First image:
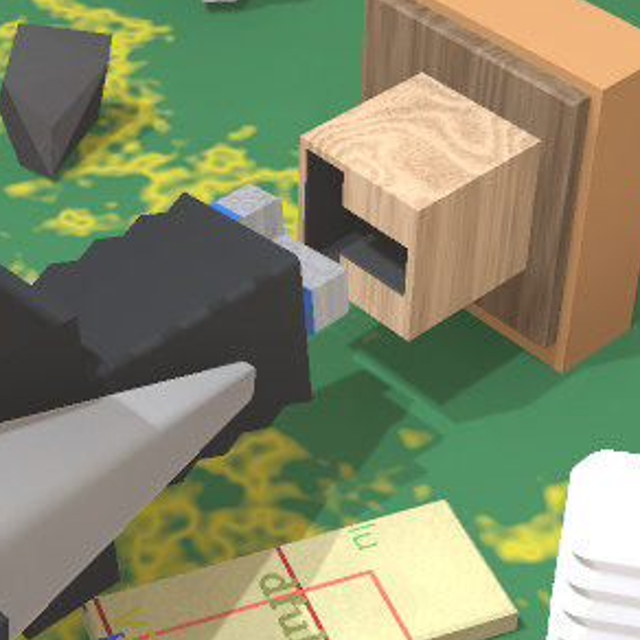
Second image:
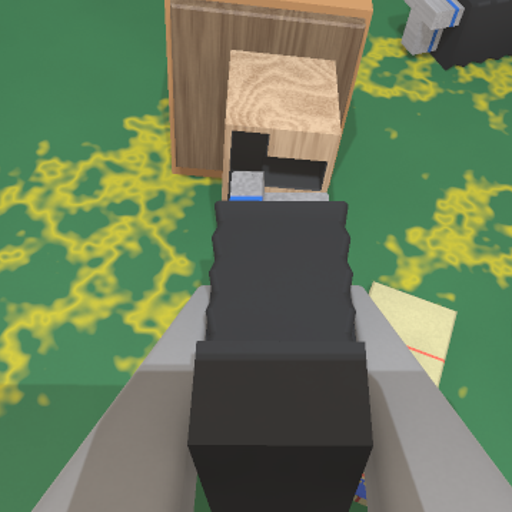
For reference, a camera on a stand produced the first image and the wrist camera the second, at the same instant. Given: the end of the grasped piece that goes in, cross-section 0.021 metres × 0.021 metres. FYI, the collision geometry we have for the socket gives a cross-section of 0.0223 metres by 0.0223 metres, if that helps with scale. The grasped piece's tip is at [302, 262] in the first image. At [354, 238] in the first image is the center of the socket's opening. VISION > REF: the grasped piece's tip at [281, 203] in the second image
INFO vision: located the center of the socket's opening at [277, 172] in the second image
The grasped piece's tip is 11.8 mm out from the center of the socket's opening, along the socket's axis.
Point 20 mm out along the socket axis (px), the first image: [260, 292]
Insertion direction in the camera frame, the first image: [0.76, -0.41, 0.50]
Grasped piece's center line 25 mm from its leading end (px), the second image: [280, 294]
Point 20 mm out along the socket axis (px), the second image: [276, 236]
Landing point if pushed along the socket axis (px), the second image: [281, 167]
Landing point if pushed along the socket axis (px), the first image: [357, 231]

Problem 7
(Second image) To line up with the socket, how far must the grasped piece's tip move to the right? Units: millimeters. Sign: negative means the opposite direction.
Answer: -0.9

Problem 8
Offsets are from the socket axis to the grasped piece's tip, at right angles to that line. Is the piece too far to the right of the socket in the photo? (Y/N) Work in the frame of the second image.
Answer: Y

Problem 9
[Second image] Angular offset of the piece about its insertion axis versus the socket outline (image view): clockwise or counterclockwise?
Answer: counterclockwise

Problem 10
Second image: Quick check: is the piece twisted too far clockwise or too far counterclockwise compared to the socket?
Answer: counterclockwise

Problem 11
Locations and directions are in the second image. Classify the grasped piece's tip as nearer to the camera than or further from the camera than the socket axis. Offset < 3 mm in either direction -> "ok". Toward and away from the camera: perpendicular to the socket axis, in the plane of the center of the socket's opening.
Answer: ok

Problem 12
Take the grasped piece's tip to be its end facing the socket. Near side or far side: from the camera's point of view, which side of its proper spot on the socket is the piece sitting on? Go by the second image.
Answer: Near side

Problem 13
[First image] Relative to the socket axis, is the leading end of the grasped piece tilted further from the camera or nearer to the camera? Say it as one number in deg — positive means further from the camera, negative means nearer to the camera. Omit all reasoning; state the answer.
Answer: -1

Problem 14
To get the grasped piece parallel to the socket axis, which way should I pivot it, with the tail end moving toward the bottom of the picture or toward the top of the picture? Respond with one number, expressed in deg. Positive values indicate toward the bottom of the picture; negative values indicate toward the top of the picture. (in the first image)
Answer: -1

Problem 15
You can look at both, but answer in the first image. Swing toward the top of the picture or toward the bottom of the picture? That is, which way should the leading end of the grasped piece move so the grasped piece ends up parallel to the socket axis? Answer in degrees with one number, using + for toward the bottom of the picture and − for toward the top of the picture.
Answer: 1
